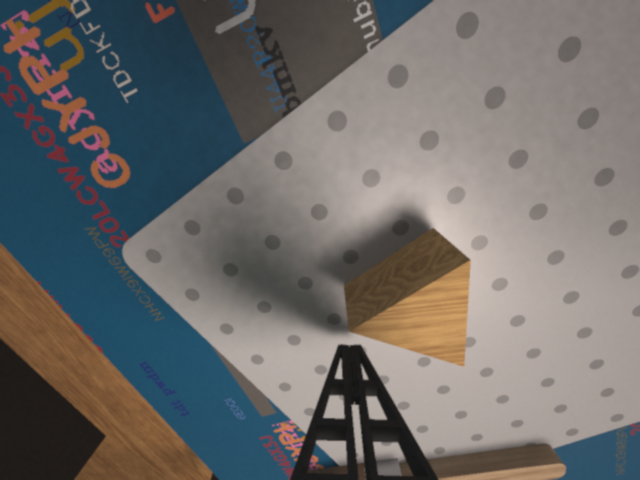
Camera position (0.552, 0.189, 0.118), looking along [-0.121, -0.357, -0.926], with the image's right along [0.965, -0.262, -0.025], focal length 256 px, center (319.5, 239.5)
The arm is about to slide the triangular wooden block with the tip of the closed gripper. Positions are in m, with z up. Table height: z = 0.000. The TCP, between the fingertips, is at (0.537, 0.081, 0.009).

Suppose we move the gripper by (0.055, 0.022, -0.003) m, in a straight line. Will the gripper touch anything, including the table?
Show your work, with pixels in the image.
Path of the gripper's tip: (349, 348) to (445, 291)
Height above the table: 0.009 m to 0.006 m
After 0.028 m, a finger hits the triangular wooden block at (441, 359).
Answer: Yes.
